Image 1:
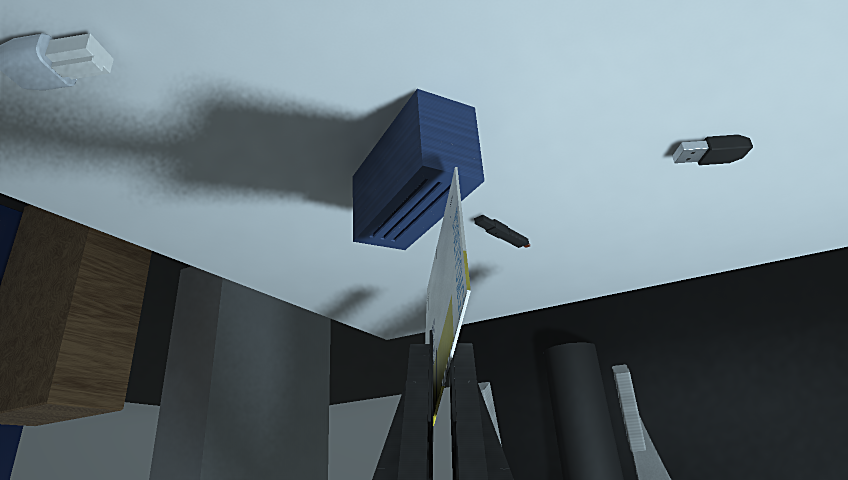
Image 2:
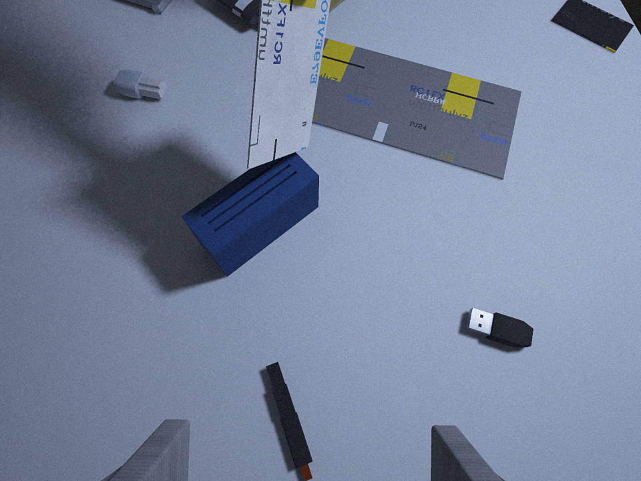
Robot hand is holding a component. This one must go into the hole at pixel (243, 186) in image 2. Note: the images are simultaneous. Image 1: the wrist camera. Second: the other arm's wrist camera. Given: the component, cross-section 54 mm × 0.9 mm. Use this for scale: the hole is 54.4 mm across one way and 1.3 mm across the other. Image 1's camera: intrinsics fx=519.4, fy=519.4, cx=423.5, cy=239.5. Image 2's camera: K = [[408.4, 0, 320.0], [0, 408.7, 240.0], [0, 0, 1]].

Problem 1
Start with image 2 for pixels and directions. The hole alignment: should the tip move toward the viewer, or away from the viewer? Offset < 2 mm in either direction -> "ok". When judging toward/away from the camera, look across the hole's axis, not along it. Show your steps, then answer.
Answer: Image 2: tip at (280, 157), hole at (243, 186)
Image 1: tip at (441, 231), hole at (396, 211)
Let g be the gap along the axis, d the offset away from image 2's camera, and s the offset to the right in image 2
s ≈ 22.0 mm
In image 2 it looks 8.8 mm out along the axis: 0.53 g + 0.85 d - 0.08 s = 8.8
In image 1 it looks 8.6 mm out along the axis: 0.88 g - 0.39 d - 0.28 s = 8.6
Solving: g = 17.5 mm, d = 1.5 mm
So: ok

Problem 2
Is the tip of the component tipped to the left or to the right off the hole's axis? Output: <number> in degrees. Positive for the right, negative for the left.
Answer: -17

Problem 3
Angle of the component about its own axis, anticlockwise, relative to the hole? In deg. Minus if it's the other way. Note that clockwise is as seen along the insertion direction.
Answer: +17

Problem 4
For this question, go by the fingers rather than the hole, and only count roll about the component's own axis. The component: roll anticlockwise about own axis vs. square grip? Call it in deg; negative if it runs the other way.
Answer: -12

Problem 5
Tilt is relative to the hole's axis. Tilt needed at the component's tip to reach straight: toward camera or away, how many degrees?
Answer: Away, 35°

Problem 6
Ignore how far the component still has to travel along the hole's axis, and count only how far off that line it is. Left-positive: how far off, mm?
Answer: -22.0 mm

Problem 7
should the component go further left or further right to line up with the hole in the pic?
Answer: further left
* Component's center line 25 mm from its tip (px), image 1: (441, 262)
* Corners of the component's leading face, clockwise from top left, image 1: (454, 170), (456, 170), (429, 286), (427, 285)
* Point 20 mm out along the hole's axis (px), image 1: (398, 253)
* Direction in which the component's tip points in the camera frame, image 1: [0.02, -0.44, 0.90]
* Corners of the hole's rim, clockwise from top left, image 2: (201, 213), (280, 158), (282, 160), (203, 215)
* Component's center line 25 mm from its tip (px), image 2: (286, 106)
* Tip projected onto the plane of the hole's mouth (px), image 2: (283, 175)
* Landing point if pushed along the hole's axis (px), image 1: (438, 192)

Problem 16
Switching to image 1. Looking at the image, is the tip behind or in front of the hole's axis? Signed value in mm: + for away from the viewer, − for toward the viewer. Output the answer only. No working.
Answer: -13.3

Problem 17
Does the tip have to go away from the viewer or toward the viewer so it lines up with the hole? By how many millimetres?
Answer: 13.3 mm away
